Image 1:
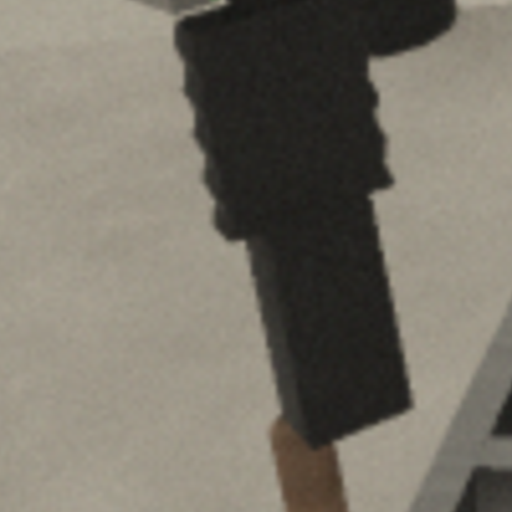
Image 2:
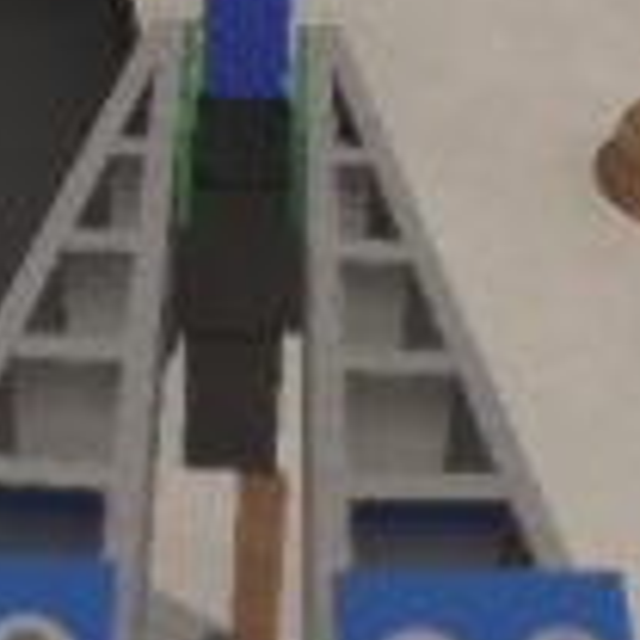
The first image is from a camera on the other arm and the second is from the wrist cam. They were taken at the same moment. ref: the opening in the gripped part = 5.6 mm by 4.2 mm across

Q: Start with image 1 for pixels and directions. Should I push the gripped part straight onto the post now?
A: No. Turn the gripped part 13° clockwise, as seen from its upper end. Shift the gripped part 4.1 mm to the left and 2.6 mm away from the viewer. Then guide it straight on.
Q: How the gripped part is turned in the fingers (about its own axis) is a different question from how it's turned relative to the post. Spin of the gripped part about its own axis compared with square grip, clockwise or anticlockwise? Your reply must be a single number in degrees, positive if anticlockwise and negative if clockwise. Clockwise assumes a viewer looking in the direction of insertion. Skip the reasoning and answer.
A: 0
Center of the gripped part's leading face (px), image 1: (348, 413)
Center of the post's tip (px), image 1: (297, 414)
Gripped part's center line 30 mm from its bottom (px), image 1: (278, 79)
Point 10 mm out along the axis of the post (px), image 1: (275, 306)
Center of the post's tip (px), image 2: (263, 471)
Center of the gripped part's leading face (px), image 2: (230, 444)
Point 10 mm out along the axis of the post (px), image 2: (266, 404)
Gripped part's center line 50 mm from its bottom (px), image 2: (244, 53)
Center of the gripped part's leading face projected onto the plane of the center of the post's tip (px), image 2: (230, 445)
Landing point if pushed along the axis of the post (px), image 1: (348, 416)
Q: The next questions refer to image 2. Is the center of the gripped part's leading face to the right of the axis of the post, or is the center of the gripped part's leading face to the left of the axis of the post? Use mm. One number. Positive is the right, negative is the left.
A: -3.4
